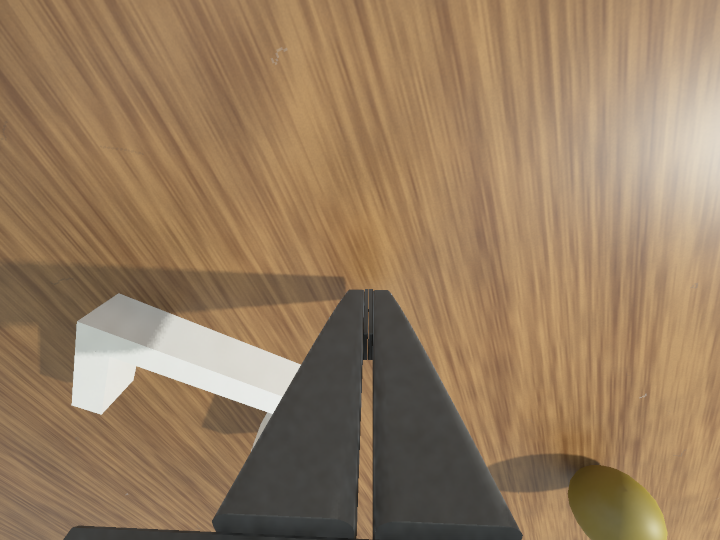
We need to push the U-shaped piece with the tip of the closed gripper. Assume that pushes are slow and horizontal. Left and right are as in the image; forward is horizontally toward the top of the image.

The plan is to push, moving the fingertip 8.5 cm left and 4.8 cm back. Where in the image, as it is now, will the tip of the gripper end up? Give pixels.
[207, 373]

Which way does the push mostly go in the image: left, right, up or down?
left

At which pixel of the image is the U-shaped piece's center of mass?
[204, 377]

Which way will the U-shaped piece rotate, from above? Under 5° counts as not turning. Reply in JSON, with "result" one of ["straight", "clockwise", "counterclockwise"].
{"result": "straight"}
